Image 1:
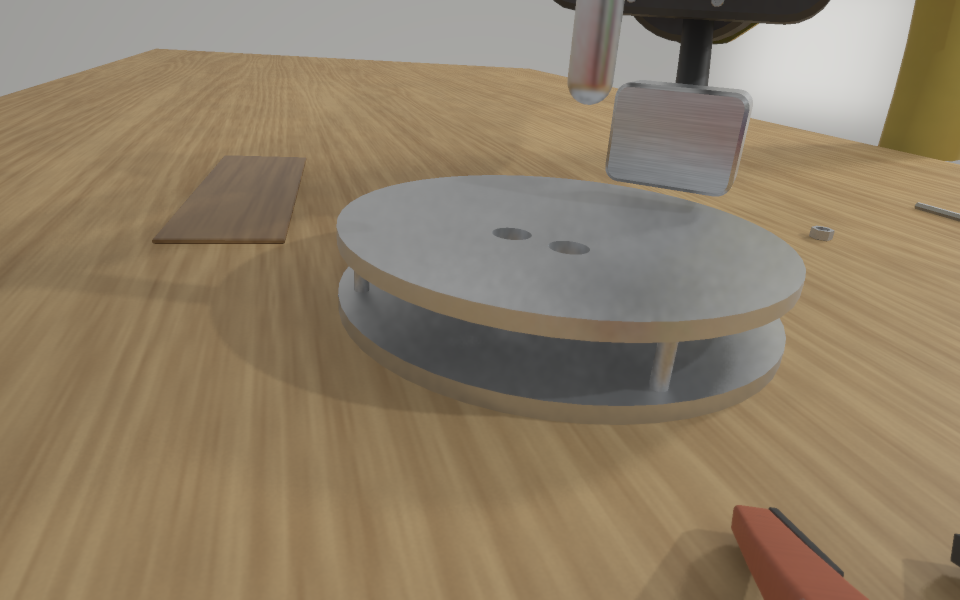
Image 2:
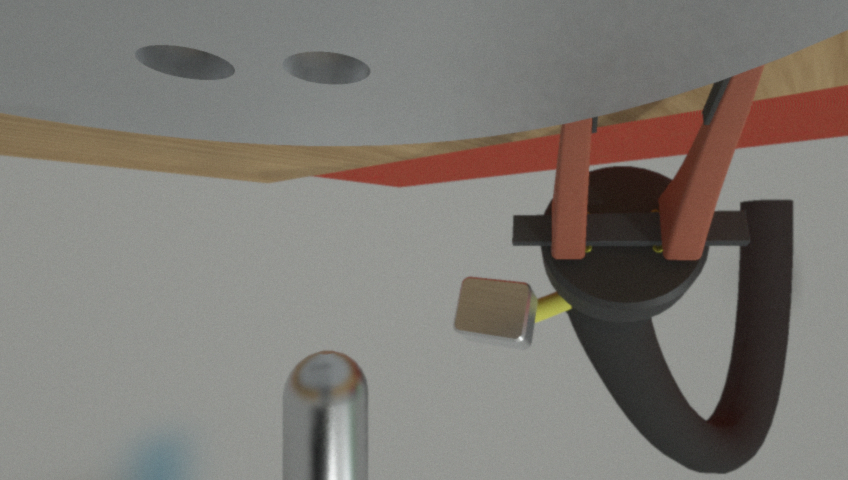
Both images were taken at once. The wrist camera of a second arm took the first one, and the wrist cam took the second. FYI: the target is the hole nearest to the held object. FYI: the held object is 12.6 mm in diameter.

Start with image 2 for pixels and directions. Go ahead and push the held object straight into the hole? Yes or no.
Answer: Yes. It's lined up and straight, so guide it straight in.
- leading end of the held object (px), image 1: (587, 104)
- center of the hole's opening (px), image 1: (569, 247)
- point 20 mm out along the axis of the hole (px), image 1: (577, 183)
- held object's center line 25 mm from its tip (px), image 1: (599, 6)
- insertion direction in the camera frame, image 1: [-0.07, 0.91, 0.40]
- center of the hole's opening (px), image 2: (327, 69)
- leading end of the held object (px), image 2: (326, 352)
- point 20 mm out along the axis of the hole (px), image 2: (327, 202)
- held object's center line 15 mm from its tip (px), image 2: (326, 452)
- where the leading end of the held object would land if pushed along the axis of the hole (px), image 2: (326, 69)
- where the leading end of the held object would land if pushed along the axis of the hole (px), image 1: (568, 247)
